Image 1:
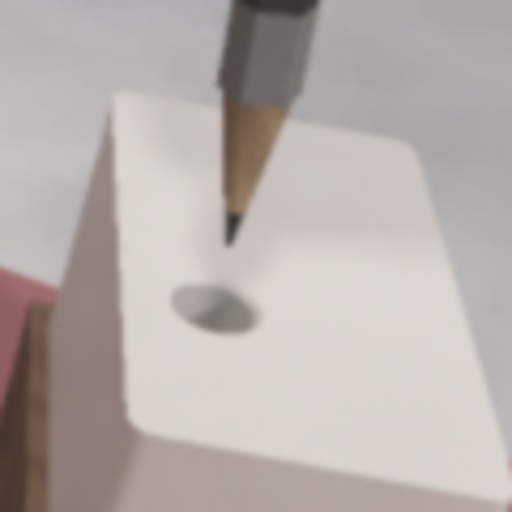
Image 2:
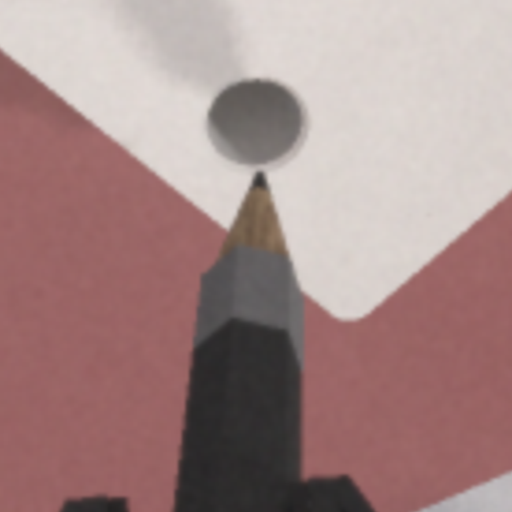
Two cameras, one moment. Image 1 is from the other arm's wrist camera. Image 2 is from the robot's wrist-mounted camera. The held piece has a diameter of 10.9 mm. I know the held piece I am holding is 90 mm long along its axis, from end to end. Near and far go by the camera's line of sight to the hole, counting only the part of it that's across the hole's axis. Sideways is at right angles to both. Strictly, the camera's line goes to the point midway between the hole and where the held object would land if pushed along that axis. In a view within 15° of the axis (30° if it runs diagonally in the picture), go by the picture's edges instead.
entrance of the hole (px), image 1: (213, 304)
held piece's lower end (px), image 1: (228, 244)
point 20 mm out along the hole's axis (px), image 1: (253, 187)
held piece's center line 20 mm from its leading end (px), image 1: (253, 114)
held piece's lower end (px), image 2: (260, 174)
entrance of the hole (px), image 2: (254, 126)
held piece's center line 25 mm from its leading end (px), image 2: (252, 296)
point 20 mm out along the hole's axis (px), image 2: (270, 208)
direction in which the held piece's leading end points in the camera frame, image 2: [0.12, -0.49, 0.86]
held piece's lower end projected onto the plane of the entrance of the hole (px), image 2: (252, 133)
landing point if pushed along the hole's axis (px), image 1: (207, 305)

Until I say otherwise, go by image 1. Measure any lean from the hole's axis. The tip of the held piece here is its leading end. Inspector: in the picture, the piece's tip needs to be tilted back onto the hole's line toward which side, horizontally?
Left

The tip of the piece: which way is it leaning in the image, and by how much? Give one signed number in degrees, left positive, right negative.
-6°

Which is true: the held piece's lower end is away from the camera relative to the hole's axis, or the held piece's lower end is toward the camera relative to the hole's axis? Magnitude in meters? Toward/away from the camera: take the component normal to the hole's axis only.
0.0006 m toward

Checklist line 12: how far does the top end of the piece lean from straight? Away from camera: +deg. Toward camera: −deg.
3°

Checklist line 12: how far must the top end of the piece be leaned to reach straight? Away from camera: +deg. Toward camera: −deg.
-3°

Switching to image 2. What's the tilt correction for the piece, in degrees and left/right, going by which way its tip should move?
7° left

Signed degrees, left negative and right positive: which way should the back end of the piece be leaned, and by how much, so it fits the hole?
+7°
